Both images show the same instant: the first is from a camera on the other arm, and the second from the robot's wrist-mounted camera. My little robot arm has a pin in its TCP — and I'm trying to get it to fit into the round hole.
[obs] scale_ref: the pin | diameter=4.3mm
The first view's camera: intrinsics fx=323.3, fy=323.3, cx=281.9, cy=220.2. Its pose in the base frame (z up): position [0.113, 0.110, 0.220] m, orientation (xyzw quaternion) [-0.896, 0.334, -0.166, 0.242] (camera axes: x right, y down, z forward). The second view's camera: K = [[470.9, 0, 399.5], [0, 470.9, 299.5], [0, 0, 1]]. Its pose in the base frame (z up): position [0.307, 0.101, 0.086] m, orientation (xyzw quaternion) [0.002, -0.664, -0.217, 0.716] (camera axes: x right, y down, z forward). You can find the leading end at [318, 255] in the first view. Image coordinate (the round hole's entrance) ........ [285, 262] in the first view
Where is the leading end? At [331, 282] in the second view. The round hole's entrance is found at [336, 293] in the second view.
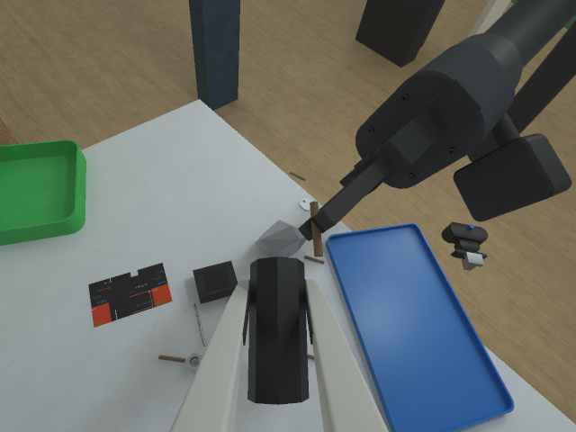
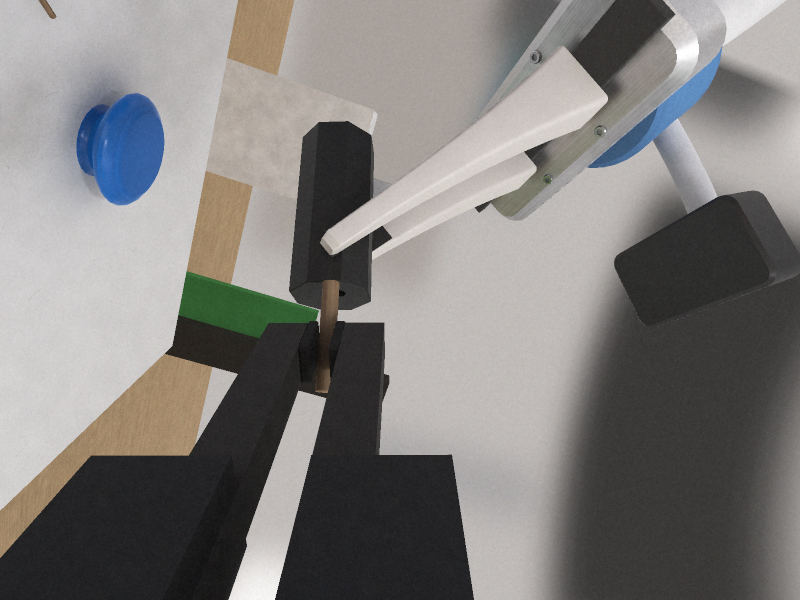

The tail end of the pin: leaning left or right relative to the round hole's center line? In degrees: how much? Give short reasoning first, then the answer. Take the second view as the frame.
Leading end at [331, 282]
20 mm back along its center line: [326, 358]
If it were straight, that would be at [326, 358]
The difference has a component of 0.5 px left
At about 4.13 px/mm, that's 0.5 / 4.13 = 0.1 mm
Its tail end leans asin(0.1 / 20) = 0° that way
So: 0 degrees

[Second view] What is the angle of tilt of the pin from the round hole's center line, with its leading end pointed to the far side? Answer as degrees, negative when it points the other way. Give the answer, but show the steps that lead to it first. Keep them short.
If it were straight, the pin would be seen about 67° from end-on
It's seen about 69° from end-on
Its tail end leans 69 - 67 = 2° to the far side, so its leading end points to the near side
So: -2

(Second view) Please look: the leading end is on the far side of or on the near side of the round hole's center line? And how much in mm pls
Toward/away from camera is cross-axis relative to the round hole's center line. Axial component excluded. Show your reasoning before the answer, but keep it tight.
The second view: leading end at [331, 282], round hole at [336, 293]
The first view: leading end at [318, 255], round hole at [285, 262]
Let g be the gap along the axis, d the offset away from the second view's camera, and s the offset to the right in the second view
s ≈ -1.6 mm
In the second view it looks -2.7 mm out along the axis: 0.93 g + 0.37 d = -2.7
In the first view it looks 16.4 mm across the axis (right is positive): -0.97 d + 0.23 s = 16.4
Solving: g = 4.0 mm, d = -17.3 mm
So: near side, 17.3 mm
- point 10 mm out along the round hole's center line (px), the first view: [284, 241]
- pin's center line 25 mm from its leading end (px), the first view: [314, 208]
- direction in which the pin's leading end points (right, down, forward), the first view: [0.05, 0.94, -0.34]
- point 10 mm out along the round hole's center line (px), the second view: [334, 325]
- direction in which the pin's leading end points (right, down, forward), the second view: [0.01, -0.94, 0.33]
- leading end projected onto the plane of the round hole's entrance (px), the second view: [331, 268]
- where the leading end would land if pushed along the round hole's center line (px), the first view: [319, 264]
